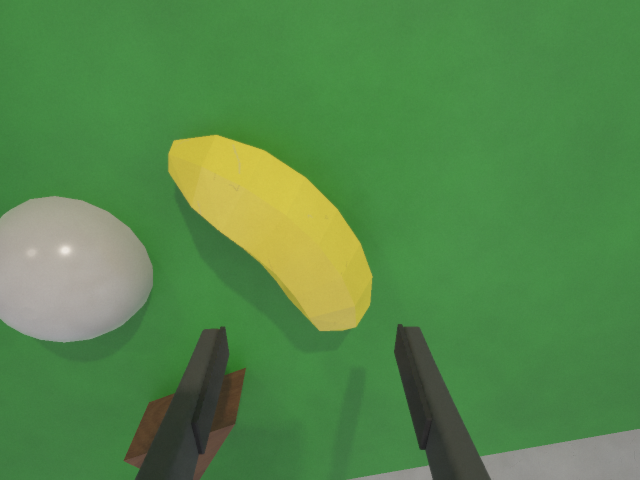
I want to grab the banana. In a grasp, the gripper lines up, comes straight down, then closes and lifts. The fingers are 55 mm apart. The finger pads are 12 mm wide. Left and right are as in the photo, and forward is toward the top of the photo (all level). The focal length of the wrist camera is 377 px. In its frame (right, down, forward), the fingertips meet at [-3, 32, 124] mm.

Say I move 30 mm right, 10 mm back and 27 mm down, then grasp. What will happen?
A finger hits the banana on the way in.
